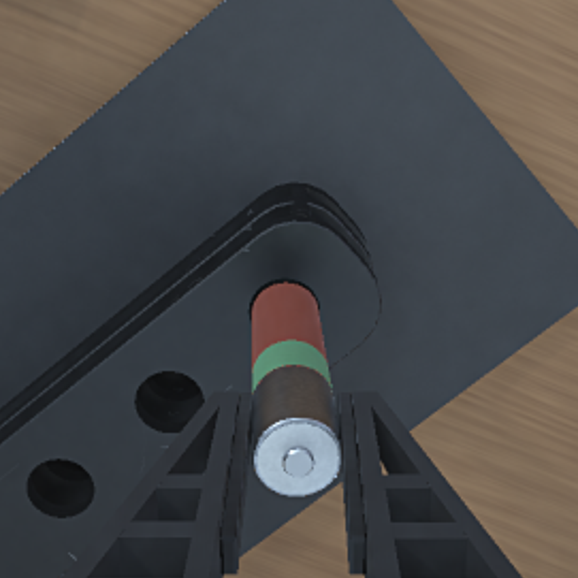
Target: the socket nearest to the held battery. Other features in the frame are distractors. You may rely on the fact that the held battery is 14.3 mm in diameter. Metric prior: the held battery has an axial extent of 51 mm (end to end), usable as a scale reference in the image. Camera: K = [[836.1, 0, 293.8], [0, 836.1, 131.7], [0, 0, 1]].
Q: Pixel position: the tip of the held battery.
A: [285, 312]
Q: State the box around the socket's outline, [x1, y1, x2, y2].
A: [248, 278, 320, 344]
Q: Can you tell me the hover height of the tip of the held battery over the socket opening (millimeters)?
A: 10.9
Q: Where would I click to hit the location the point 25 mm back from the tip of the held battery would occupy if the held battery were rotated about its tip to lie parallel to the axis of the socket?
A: [286, 372]
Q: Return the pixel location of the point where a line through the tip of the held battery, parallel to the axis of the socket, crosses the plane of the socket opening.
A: [284, 291]
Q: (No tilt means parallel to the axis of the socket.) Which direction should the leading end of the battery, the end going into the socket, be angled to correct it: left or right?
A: right
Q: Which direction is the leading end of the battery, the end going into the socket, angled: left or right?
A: left
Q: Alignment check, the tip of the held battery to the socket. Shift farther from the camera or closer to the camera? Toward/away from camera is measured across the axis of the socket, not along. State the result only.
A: farther
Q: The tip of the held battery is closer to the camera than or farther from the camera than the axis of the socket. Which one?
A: closer
